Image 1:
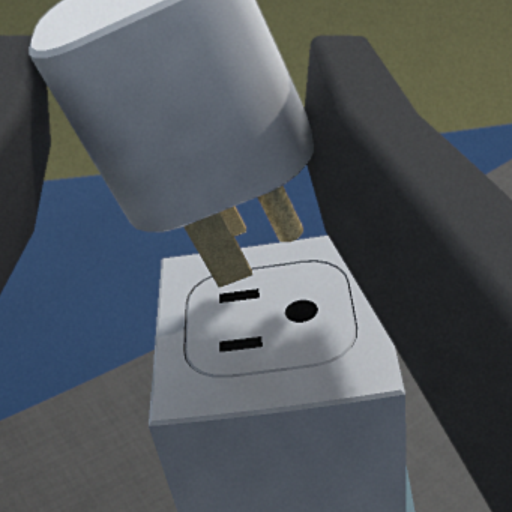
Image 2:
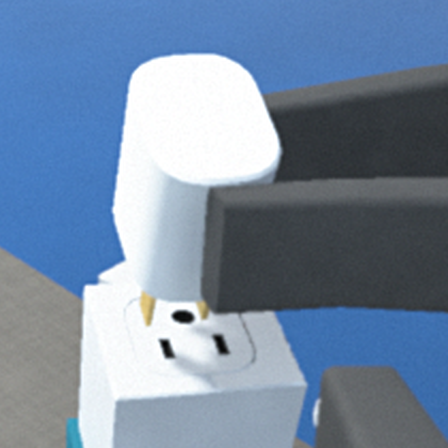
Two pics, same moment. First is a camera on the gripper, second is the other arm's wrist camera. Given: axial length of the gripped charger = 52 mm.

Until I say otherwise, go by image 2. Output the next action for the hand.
Tilt the gripped charger's back end 4 deg left and 14 deg away from the camera, pivoting on its tip. Turn it 3 deg clockwise, as seen from its back end. Move the gripped charger 6 mm right and 1 mm away from the camera. Then slide it straight in.
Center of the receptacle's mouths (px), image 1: (268, 315)
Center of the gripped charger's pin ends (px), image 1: (260, 247)
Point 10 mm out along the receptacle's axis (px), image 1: (261, 273)
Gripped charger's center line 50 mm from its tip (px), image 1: (132, 3)
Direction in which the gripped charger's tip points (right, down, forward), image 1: [0.44, 0.80, 0.40]
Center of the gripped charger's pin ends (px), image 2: (167, 295)
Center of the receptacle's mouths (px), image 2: (188, 332)
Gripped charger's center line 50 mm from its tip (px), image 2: (203, 122)
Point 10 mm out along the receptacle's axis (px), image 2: (193, 297)
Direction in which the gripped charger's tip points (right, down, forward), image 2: [-0.09, 0.52, 0.85]
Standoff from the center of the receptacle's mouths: 11 mm
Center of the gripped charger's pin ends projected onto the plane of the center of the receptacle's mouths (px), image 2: (163, 333)
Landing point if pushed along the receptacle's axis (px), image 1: (268, 293)
